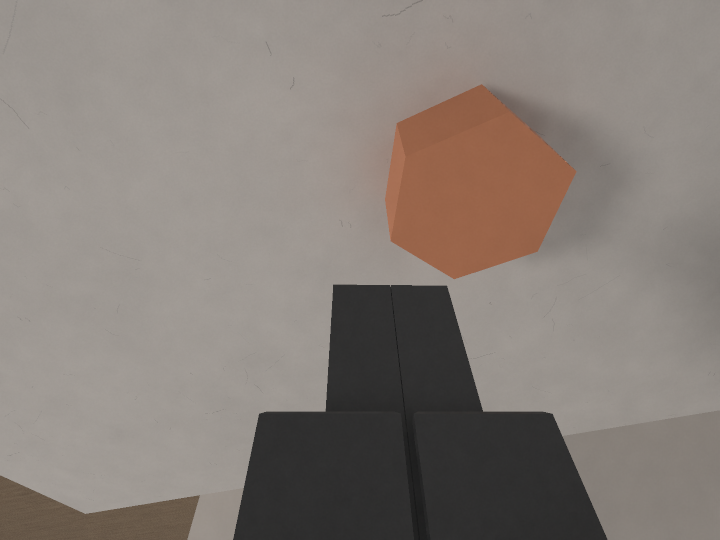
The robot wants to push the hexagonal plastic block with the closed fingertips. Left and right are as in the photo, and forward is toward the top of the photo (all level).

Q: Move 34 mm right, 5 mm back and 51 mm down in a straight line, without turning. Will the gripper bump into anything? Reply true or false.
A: false
